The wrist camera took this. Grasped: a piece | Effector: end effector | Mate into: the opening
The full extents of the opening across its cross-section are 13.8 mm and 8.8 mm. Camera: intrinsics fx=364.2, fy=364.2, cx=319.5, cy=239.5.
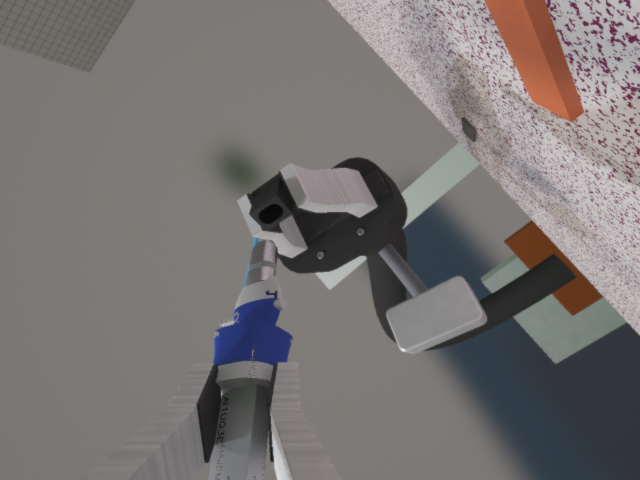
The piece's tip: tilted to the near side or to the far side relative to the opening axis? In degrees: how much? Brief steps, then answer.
If it were straight, the piece would be seen about 36° from end-on
It's seen about 54° from end-on
Its tail end leans 54 - 36 = 18° to the far side, so its tip points to the near side
Final answer: Near side, 18 degrees

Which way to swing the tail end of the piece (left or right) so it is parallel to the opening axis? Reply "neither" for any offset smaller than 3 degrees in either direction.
Left

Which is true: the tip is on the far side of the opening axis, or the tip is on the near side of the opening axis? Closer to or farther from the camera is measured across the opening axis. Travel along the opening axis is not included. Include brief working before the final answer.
Tip at (265, 244), opening at (270, 214)
Gap along the axis ≈ 17.6 mm
Pushed straight in, it lands at (269, 224)
Its miss has a component of 10.8 px to the far side
Scale that way ≈ 1.67 px/mm
Offset = 10.8 / 1.67 = 6.5 mm
Final answer: Far side

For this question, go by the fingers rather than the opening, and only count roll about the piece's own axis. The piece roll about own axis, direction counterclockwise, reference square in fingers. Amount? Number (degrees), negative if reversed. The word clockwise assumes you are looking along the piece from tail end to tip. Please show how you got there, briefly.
Across its tip, its midline runs from (256, 247) to (273, 241)
Square in the fingers, that would run from (254, 244) to (275, 244)
So it's rolled about 30° counterclockwise
Final answer: 30
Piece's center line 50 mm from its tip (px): (252, 348)
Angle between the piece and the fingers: 35 degrees
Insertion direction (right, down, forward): [0.00, -0.57, 0.82]
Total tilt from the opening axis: 18 degrees
